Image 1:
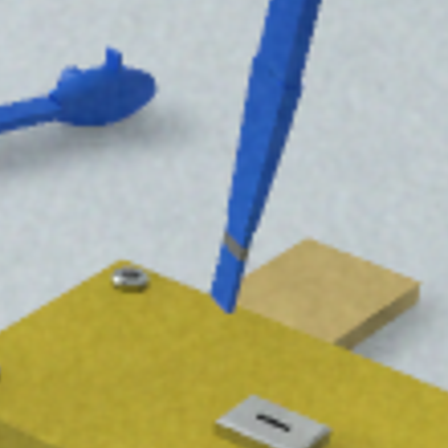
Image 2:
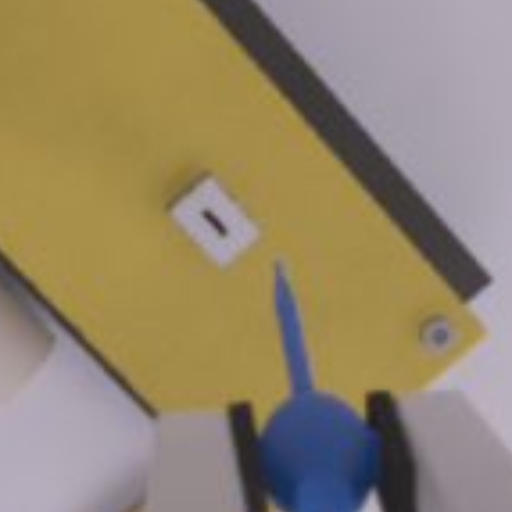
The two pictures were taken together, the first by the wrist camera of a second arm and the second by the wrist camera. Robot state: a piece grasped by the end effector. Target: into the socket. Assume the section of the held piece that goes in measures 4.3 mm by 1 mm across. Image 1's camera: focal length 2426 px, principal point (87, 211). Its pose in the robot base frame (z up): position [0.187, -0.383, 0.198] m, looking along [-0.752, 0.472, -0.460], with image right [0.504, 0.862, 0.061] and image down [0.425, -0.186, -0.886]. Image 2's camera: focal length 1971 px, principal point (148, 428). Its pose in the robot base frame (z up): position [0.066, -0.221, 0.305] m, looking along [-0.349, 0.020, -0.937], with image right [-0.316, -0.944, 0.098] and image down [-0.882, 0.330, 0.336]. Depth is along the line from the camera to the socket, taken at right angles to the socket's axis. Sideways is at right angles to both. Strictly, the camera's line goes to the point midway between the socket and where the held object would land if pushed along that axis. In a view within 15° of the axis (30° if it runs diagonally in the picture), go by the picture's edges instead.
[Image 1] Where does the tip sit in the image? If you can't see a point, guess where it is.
(221, 304)
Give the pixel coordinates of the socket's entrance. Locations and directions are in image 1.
(273, 422)
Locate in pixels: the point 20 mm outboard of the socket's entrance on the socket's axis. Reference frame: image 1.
(290, 273)
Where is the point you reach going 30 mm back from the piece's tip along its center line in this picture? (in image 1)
(277, 71)
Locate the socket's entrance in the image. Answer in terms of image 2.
(215, 222)
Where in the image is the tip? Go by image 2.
(279, 276)
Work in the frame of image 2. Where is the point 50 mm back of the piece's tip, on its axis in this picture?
(301, 384)
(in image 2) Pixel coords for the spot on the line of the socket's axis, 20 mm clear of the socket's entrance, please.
(235, 260)
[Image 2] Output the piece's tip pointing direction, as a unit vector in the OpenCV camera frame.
[0.02, -0.30, 0.95]
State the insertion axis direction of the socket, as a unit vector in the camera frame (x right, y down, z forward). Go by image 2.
[-0.10, -0.34, 0.94]
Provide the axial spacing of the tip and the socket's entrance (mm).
14.2 mm
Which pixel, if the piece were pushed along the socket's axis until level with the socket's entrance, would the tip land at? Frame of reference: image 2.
(263, 248)
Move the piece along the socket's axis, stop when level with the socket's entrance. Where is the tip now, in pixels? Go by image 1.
(211, 408)
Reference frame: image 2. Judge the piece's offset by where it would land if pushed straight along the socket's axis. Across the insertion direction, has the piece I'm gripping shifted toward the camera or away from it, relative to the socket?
It has shifted away from the camera.
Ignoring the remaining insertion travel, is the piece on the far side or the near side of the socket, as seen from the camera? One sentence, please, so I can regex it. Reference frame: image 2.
It is on the far side.
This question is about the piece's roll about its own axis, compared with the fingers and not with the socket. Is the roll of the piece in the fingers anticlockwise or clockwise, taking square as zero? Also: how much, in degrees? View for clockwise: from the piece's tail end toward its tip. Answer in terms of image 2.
Hard to tell from this view: somewhere between 15° clockwise and 13° anticlockwise. I'd look again from closer, or from another side.
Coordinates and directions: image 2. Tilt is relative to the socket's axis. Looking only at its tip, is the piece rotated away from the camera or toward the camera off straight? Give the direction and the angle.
Away from the camera, 5°
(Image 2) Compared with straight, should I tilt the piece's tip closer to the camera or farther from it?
Closer to the camera.
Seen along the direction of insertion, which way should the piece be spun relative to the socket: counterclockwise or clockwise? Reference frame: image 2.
It should be spun counterclockwise.
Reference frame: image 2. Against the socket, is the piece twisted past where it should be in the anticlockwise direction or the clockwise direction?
clockwise
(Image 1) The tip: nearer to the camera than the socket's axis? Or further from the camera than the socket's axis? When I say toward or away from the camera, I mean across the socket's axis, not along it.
Further
